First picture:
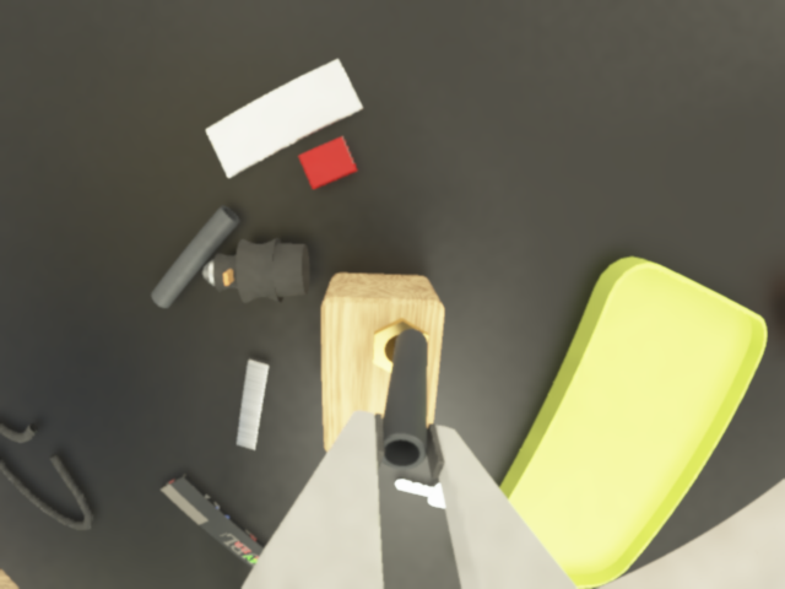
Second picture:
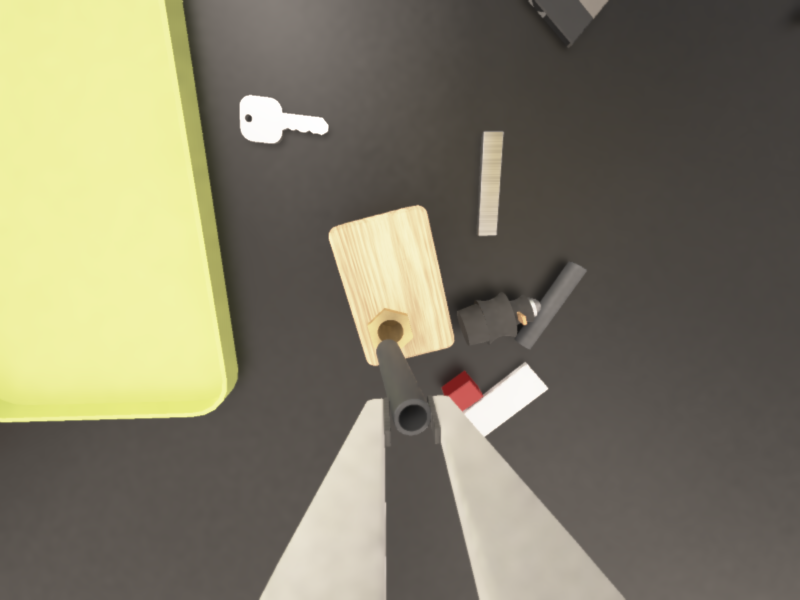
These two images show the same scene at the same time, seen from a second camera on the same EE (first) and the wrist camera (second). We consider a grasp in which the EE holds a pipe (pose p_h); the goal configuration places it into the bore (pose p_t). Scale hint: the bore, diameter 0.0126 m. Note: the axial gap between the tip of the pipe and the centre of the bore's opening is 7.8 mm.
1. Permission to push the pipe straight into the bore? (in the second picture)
Not yet. Tilt the pipe's back end 6 degrees left and 6 degrees away from the camera, pivoting on its tip. Shift the pipe 2 mm right and 6 mm towards the camera. Then guide it straight in.
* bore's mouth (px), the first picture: (400, 349)
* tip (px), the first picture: (411, 343)
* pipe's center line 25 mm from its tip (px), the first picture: (408, 380)
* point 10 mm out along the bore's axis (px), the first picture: (402, 361)
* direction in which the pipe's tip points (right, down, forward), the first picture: [0.08, -0.33, 0.94]
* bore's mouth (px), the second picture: (390, 332)
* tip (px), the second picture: (388, 351)
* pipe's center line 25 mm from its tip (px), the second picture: (396, 372)
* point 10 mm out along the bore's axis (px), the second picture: (391, 340)
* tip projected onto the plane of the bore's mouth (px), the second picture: (387, 344)
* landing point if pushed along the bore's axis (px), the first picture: (409, 335)
